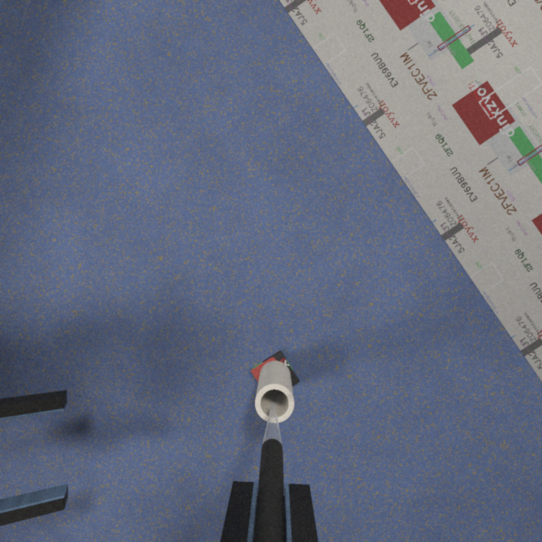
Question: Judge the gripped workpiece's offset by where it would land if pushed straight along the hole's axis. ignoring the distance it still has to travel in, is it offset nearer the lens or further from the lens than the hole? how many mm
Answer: nearer the lens, 1.2 mm

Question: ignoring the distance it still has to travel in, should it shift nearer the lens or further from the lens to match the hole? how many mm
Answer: further from the lens, 1.2 mm
